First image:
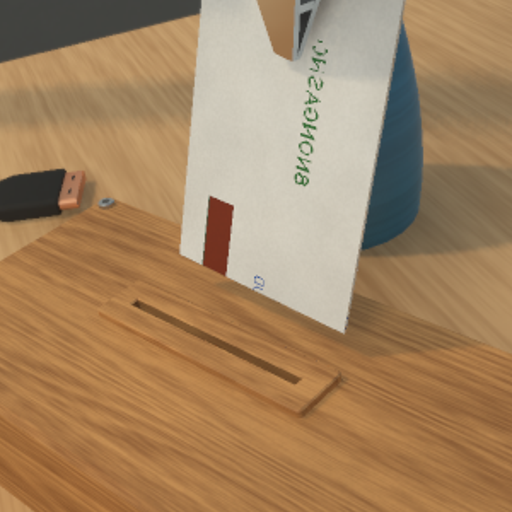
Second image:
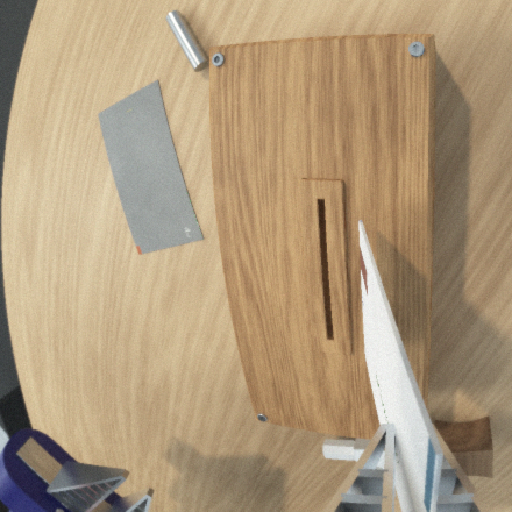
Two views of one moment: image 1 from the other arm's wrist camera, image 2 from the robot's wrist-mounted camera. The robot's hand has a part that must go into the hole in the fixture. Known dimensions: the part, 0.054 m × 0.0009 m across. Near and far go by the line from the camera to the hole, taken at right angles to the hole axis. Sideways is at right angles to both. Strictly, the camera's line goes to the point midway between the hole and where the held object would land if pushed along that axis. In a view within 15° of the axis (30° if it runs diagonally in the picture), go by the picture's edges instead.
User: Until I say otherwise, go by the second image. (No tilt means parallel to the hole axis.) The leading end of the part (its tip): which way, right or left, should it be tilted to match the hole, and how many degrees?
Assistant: Right, 17°
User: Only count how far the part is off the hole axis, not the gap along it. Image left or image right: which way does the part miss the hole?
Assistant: Image right
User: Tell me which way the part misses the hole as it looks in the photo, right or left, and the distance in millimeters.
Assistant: Right, 15 millimeters
